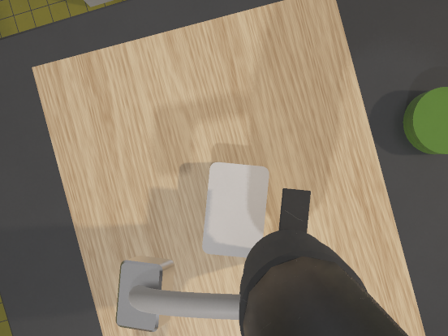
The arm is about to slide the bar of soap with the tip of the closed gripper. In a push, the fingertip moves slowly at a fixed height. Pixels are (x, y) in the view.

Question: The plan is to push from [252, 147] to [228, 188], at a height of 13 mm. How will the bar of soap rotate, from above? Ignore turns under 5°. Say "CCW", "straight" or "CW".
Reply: CCW
